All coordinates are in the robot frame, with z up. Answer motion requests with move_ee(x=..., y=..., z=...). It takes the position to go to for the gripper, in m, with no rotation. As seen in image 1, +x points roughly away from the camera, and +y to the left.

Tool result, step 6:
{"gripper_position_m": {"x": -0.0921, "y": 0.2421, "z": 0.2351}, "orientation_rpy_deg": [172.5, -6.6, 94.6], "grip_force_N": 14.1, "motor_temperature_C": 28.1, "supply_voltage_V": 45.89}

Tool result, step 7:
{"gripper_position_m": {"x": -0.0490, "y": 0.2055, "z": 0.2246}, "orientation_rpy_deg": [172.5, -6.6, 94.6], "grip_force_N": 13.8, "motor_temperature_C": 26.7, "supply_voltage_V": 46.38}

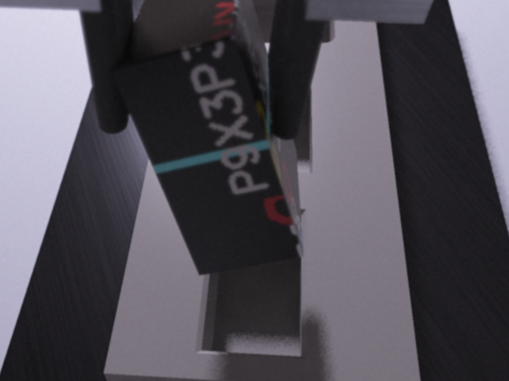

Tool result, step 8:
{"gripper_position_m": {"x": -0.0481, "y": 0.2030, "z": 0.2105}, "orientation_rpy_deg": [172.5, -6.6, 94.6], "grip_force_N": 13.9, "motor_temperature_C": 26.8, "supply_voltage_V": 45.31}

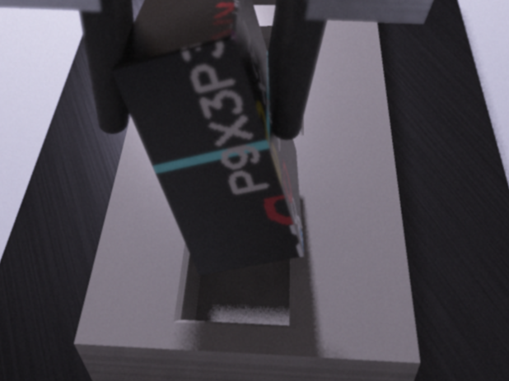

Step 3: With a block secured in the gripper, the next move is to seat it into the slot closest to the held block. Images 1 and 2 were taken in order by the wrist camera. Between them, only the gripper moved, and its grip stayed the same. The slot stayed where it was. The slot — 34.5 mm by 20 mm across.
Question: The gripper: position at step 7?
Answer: {"x": -0.0490, "y": 0.2055, "z": 0.2246}

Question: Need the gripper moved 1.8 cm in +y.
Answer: move_ee(x=-0.0481, y=0.2210, z=0.2105)

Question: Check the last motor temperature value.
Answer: 26.8 C
